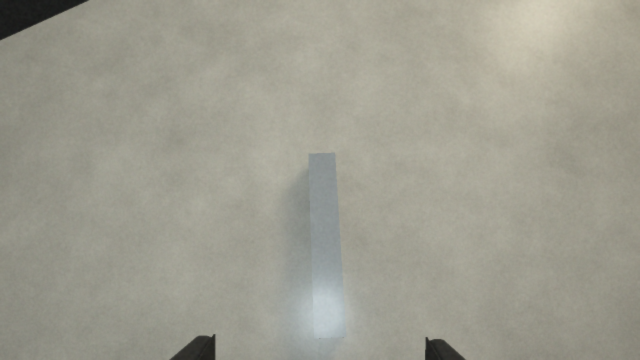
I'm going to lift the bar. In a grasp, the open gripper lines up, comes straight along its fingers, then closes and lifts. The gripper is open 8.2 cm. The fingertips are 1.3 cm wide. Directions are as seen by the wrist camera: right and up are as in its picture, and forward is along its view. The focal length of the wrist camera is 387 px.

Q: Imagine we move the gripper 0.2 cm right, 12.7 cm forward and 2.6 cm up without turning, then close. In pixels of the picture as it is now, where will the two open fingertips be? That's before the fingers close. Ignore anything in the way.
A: (265, 236) and (379, 237)

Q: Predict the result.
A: It's held firmly, and lifts cleanly.
